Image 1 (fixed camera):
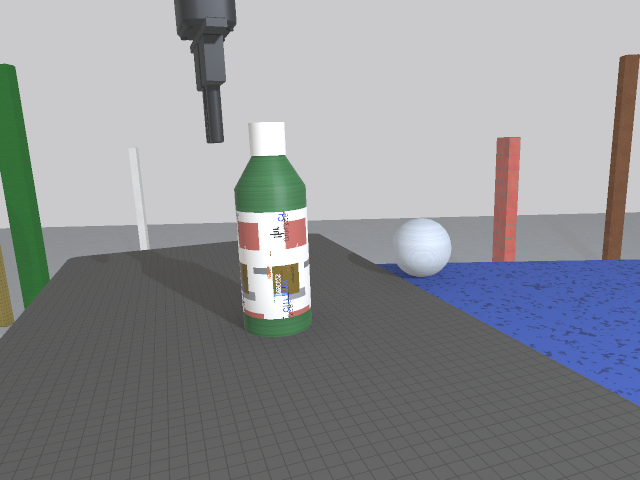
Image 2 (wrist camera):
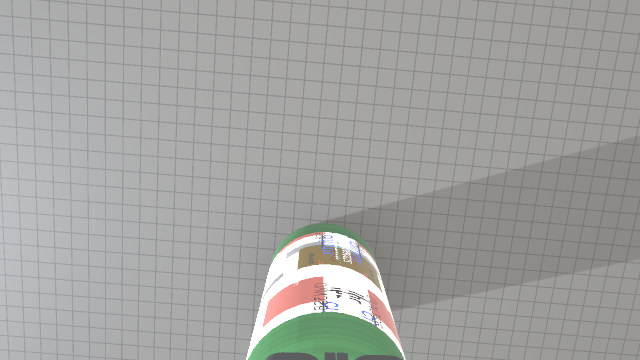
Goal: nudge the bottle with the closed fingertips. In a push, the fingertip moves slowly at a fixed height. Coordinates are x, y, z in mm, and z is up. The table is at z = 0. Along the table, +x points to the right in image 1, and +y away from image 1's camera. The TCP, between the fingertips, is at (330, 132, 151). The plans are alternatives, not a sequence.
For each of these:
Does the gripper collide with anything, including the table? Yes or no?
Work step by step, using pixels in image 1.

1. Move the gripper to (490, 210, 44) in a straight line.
Path of the gripper's tip: (215, 143) to (408, 250)
Height above the table: 151 mm to 44 mm
After 25 mm, a finger hits the bottle at (250, 158).
Answer: Yes

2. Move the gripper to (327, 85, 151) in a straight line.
Path of the gripper's tip: (215, 143) to (194, 143)
Height above the table: 151 mm to 151 mm
Nothing is in the way.
Answer: No
